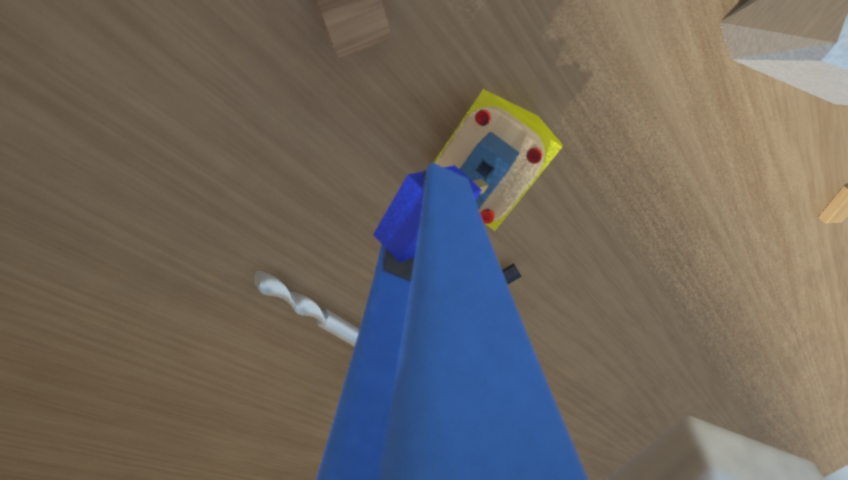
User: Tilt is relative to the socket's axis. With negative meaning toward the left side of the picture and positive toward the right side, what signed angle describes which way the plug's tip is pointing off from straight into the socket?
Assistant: +18°

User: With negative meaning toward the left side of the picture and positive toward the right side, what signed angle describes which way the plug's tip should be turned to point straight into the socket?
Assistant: -18°

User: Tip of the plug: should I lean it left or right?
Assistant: Left.

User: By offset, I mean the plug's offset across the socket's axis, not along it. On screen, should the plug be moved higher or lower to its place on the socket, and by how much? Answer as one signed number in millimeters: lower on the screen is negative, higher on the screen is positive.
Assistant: +5 mm

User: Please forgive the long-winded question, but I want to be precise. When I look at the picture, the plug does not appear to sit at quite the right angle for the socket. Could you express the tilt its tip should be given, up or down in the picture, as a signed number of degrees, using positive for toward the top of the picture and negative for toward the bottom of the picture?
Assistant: +6°

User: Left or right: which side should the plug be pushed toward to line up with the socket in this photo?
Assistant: left
